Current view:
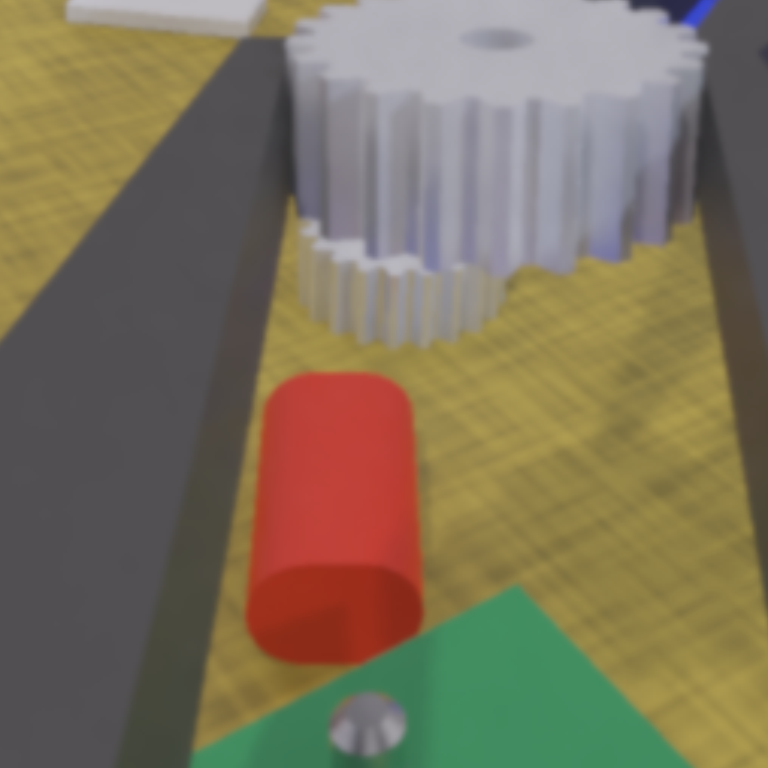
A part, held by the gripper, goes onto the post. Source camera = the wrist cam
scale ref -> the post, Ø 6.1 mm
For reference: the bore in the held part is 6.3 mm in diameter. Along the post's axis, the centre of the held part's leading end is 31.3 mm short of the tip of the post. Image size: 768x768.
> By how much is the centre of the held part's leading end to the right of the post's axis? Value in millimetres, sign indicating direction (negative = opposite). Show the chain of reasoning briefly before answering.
Leading end at (493, 189), post at (366, 710)
Gap along the axis ≈ 31.3 mm
Pushed straight on, it lands at (495, 477)
Its miss has a component of 134.3 px to the right
Scale that way ≈ 11.62 px/mm
Offset = 134.3 / 11.62 = 11.6 mm
Answer: 11.6
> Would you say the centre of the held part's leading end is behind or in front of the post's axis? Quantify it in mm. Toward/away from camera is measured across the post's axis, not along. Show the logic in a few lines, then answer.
Leading end at (493, 189), post at (366, 710)
Gap along the axis ≈ 31.3 mm
Pushed straight on, it lands at (495, 477)
Its miss has a component of 225.8 px away from the viewer
Scale that way ≈ 8.59 px/mm
Offset = 225.8 / 8.59 = 26.3 mm
Answer: 26.3 mm behind
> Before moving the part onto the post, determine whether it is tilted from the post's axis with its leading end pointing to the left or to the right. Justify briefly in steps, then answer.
Leading end at (493, 189)
10 mm back along its center line: (495, 78)
If it were straight, that would be at (492, 85)
The difference has a component of 4.7 px to the right
At about 11.95 px/mm, that's 4.7 / 11.95 = 0.4 mm
Its tail end leans asin(0.4 / 10) = 2° that way, so its leading end points to the left
Answer: Left
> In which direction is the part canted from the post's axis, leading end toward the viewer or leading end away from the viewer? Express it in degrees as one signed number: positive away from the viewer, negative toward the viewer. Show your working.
Leading end at (493, 189)
10 mm back along its center line: (495, 78)
If it were straight, that would be at (492, 85)
The difference has a component of 8.8 px away from the viewer
At about 5.56 px/mm, that's 8.8 / 5.56 = 1.6 mm
Its tail end leans asin(1.6 / 10) = 9° that way, so its leading end points toward the viewer
Answer: -9
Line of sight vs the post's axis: 42°
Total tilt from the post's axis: 9°
